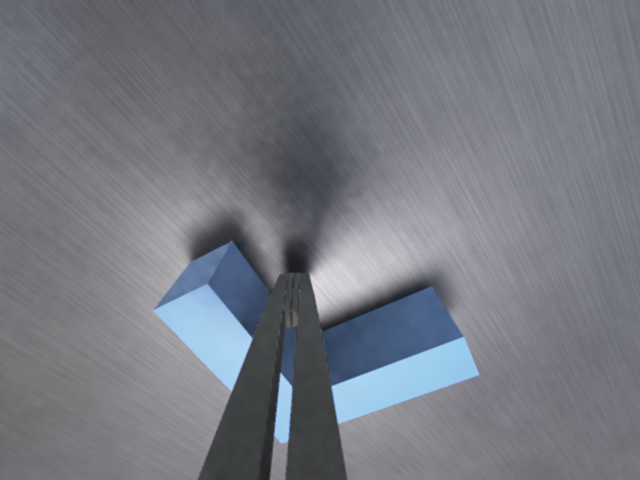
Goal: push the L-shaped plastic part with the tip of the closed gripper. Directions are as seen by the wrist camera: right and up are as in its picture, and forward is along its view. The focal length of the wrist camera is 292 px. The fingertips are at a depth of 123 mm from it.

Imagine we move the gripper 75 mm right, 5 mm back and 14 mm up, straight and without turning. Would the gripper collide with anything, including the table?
No

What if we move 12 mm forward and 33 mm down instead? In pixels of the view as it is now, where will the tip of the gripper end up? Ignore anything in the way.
(297, 348)
